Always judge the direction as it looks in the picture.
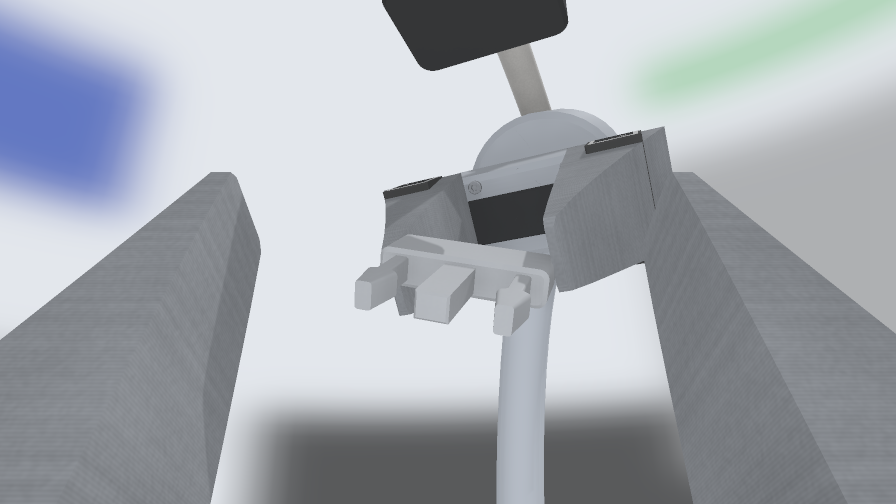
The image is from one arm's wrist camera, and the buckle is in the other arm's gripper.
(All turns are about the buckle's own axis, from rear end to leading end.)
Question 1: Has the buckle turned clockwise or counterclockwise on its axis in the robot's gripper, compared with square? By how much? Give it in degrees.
clockwise, 19 degrees
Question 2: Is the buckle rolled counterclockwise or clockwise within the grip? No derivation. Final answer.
clockwise
